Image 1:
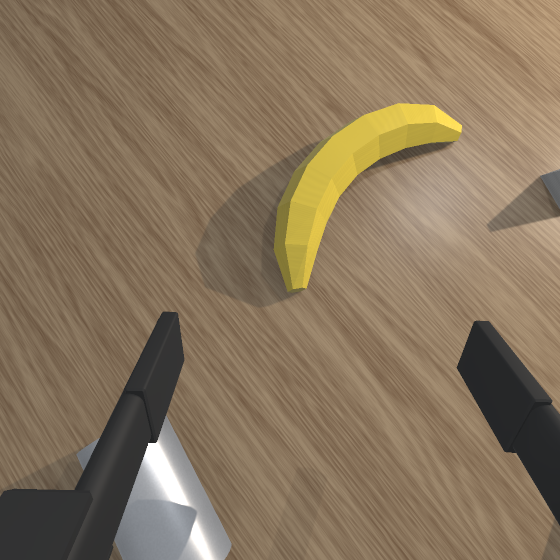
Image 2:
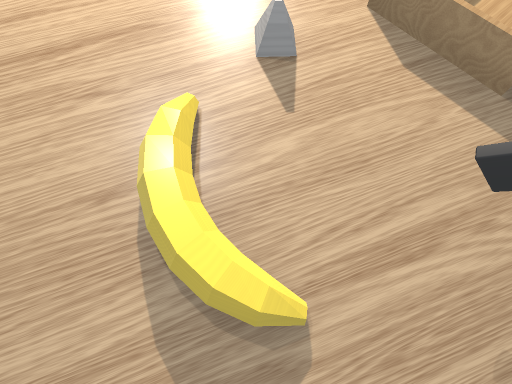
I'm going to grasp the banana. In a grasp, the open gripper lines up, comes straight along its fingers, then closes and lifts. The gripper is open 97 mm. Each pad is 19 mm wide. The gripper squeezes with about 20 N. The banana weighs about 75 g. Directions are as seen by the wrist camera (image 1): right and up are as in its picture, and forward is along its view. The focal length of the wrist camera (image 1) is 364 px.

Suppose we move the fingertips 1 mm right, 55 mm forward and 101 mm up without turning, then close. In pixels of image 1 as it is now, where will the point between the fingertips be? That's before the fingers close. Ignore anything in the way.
(312, 117)

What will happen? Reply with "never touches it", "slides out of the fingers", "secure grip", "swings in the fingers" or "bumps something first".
never touches it
